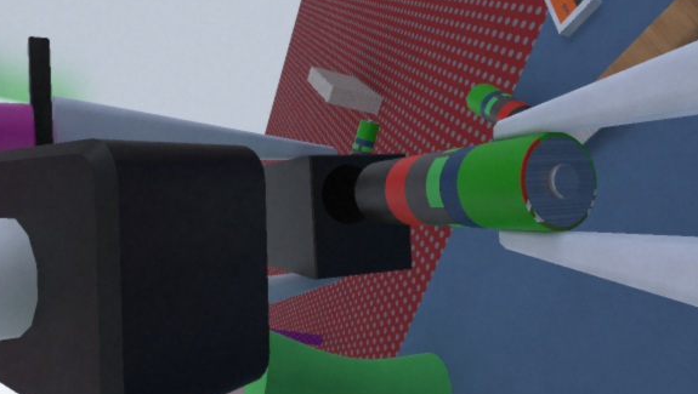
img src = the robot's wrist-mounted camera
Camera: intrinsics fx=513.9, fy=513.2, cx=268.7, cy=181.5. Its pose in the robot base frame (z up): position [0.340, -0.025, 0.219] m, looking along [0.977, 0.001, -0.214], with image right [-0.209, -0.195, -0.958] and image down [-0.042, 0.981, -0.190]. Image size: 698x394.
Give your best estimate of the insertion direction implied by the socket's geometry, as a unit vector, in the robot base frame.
[0.99, 0.11, 0.12]

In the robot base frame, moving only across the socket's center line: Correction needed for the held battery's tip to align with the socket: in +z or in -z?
+z

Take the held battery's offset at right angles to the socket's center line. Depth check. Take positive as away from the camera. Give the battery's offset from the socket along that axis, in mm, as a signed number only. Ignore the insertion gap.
+4

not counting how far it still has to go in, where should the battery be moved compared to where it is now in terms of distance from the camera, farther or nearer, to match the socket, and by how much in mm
nearer, 4 mm

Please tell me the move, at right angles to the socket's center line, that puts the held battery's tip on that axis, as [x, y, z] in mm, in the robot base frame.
[-0.5, 0.7, 3.6]

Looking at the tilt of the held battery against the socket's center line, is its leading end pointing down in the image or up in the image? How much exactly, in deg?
0°

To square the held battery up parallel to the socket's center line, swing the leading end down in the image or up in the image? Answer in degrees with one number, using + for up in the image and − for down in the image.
0

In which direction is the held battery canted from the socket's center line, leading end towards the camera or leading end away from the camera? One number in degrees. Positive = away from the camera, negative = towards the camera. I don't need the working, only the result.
1

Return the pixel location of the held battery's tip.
(382, 192)

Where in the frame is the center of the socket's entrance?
(348, 194)

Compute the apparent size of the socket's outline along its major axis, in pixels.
60 px

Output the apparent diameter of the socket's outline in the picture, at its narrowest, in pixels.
53 px

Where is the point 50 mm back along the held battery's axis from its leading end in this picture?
(490, 185)

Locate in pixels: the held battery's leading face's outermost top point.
(380, 161)

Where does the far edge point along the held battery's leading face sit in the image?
(408, 191)

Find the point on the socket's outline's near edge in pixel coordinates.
(321, 195)

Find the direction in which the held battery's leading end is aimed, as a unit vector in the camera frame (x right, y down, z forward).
[-0.33, 0.05, 0.94]

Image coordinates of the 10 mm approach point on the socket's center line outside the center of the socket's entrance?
(363, 193)

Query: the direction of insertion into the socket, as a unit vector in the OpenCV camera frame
[-0.35, 0.05, 0.94]

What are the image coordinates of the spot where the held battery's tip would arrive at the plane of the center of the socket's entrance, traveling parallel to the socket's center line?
(357, 194)
